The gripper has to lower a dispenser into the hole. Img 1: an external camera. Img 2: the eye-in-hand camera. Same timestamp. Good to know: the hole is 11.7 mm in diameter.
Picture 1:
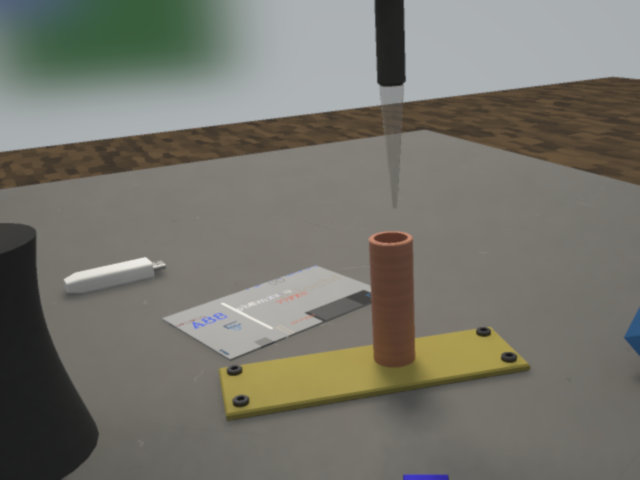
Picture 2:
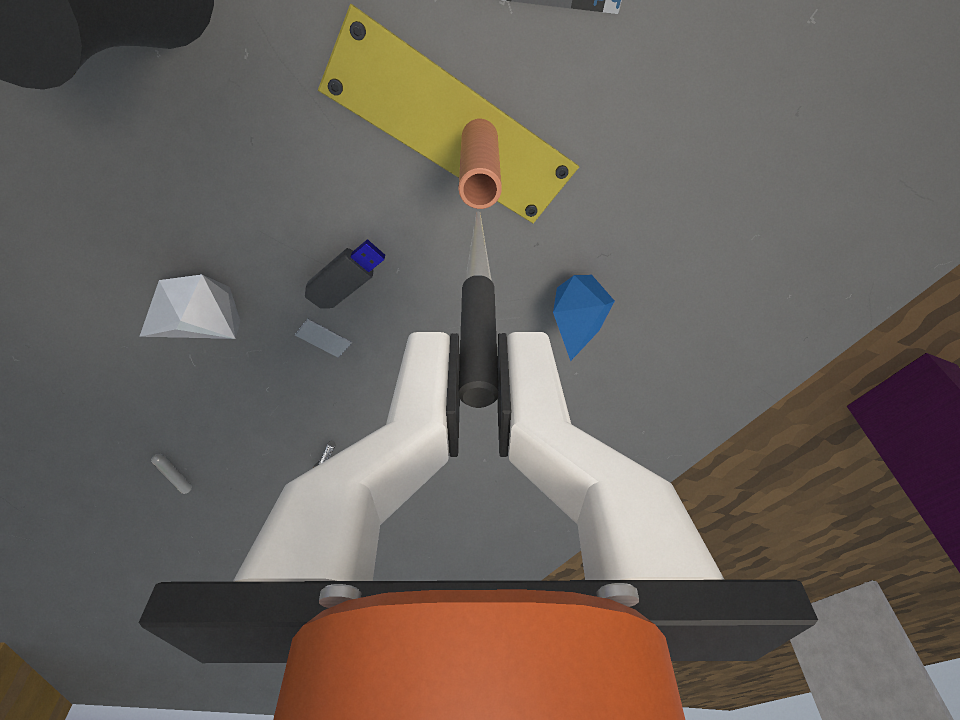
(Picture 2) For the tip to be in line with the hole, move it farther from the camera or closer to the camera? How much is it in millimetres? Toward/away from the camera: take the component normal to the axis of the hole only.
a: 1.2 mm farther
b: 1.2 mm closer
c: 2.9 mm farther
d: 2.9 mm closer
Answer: d
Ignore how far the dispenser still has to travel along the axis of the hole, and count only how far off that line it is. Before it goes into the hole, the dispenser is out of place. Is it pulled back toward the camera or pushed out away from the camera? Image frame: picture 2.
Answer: Pushed out
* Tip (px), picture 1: (395, 207)
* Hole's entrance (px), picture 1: (390, 237)
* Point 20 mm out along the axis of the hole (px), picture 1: (388, 180)
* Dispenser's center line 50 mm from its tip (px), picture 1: (390, 53)
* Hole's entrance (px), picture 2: (480, 189)
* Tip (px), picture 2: (478, 213)
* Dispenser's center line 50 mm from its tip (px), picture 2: (478, 308)
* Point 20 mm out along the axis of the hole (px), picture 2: (480, 219)
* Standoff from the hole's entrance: 11.3 mm
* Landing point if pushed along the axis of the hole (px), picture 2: (478, 197)
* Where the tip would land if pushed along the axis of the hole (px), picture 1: (395, 239)
